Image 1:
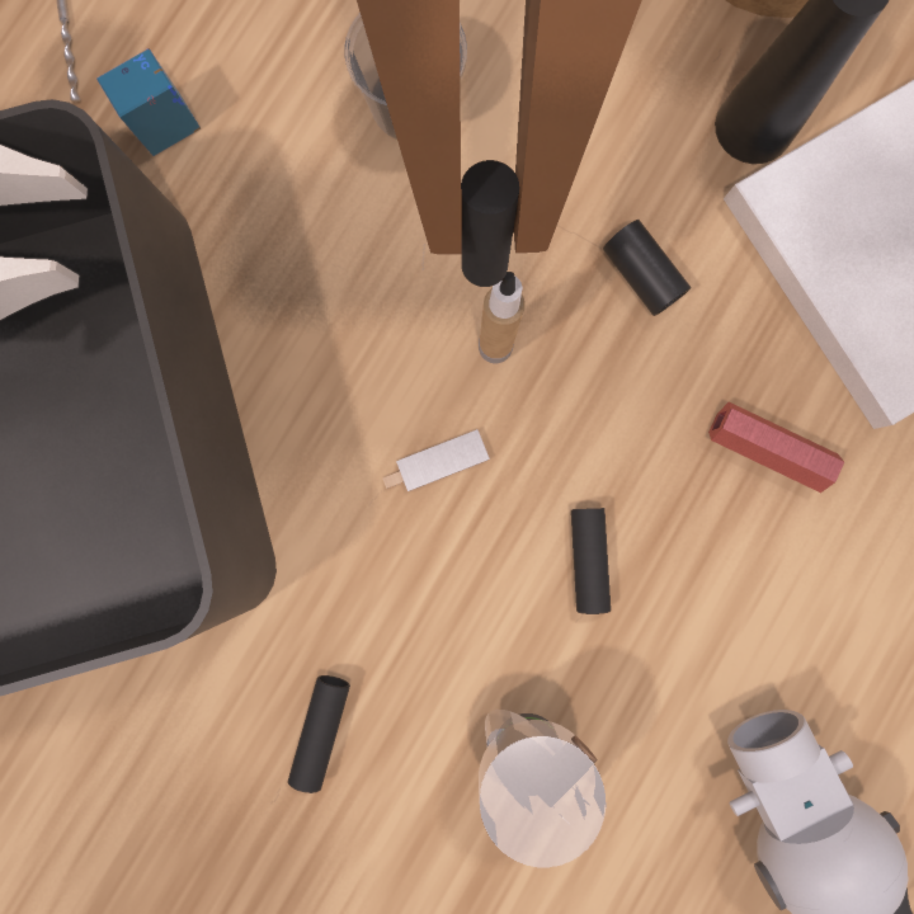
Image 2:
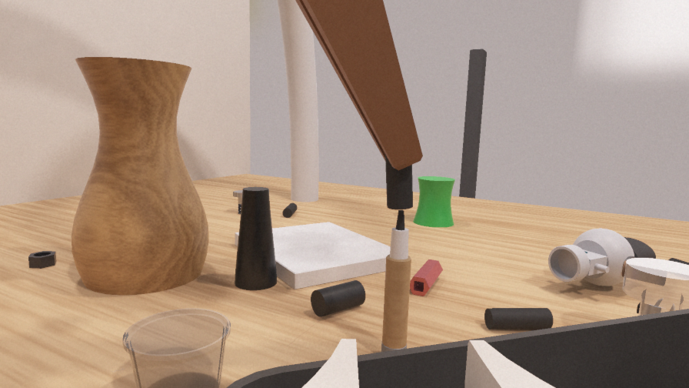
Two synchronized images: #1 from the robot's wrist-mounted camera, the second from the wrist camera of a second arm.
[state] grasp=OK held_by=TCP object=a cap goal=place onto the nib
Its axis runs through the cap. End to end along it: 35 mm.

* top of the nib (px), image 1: (509, 276)
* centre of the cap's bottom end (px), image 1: (484, 265)
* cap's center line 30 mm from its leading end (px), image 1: (489, 201)
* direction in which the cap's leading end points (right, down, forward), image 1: [0.01, 0.16, 0.99]
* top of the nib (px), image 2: (401, 210)
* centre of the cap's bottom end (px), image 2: (400, 207)
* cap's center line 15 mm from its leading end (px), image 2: (399, 174)
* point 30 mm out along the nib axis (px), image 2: (404, 146)
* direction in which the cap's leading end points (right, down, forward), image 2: [0.05, 0.98, 0.17]
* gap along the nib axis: 2.9 mm
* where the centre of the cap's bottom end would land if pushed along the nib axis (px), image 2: (399, 213)
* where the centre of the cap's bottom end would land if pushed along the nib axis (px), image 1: (484, 269)
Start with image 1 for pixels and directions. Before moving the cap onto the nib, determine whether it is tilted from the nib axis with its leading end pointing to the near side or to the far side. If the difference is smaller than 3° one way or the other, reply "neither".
near side
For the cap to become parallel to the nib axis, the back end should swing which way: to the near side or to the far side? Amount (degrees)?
near side, 5°
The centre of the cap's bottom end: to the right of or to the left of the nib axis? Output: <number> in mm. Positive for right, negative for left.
-6.7
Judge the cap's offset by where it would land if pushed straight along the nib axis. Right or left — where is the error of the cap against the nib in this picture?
Left
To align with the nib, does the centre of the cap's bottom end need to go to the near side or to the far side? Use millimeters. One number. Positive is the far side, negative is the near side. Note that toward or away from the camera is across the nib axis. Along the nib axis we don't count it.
-0.8
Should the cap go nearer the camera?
Yes
